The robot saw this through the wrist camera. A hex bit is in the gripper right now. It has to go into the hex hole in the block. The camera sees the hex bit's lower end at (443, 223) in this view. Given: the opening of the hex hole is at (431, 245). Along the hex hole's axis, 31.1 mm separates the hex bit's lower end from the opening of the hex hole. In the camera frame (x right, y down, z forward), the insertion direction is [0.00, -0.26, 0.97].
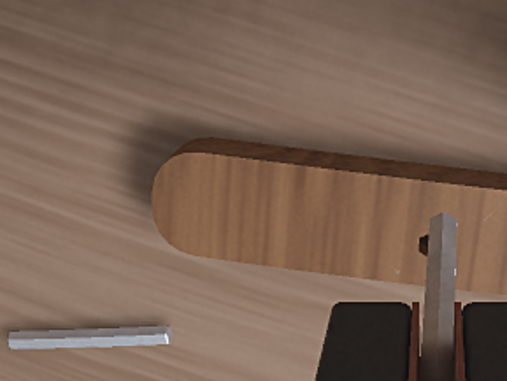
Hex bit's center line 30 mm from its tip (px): (436, 375)
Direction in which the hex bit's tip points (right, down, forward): [0.03, -0.43, 0.90]
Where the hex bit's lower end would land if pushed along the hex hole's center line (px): (442, 155)
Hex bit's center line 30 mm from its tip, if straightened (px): (445, 331)
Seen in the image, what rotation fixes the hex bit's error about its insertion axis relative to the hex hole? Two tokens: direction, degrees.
clockwise 7
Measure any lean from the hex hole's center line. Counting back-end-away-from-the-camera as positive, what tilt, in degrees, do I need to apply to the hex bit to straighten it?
-10 degrees
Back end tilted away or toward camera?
away
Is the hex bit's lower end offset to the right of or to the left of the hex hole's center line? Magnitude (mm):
Right, 1.8 mm
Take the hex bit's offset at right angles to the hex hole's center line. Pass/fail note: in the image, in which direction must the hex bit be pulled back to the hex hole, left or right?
Left
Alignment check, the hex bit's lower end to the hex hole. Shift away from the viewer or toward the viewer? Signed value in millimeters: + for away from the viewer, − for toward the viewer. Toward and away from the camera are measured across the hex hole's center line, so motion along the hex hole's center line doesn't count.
+16.0
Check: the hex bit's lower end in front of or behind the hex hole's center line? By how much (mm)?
In front, 16.0 mm
